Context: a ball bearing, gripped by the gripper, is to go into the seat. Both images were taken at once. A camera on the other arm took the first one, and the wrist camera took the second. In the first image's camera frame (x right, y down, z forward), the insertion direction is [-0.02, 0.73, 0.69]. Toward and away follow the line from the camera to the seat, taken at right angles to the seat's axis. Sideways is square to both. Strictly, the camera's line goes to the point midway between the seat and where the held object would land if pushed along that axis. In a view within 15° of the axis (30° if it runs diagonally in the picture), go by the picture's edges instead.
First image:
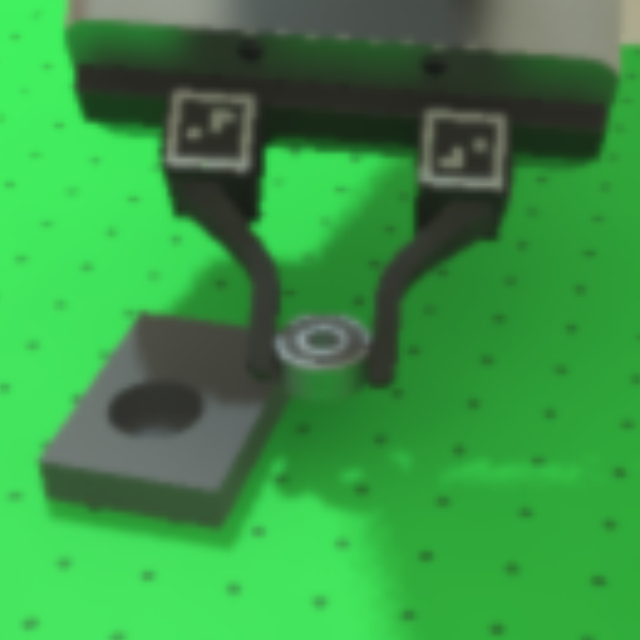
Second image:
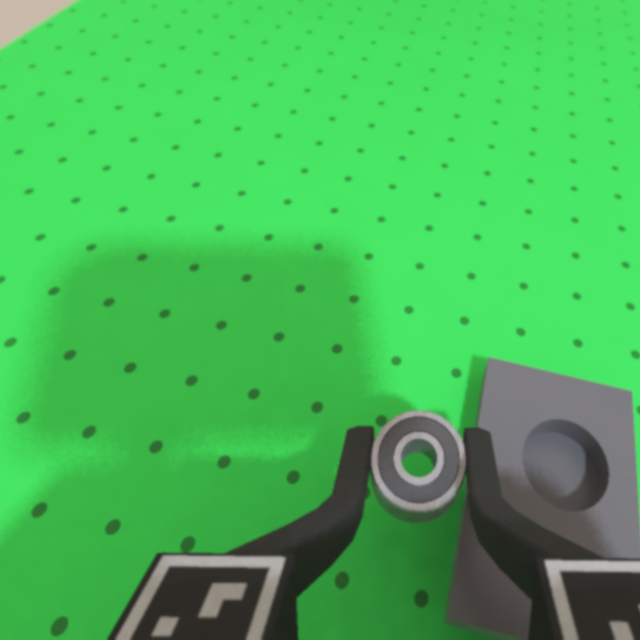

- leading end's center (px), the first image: [324, 373]
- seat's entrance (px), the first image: [155, 408]
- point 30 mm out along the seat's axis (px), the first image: [137, 271]
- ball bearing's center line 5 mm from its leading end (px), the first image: [323, 351]
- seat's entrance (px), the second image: [565, 462]
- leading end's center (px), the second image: [416, 470]
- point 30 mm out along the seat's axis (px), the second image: [612, 403]
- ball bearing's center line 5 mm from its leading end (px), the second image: [418, 462]
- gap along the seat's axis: 6.2 mm
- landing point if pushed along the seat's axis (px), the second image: [414, 480]
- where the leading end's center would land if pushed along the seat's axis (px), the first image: [325, 400]
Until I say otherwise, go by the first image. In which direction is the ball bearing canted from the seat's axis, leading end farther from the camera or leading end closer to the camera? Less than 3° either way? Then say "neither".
neither
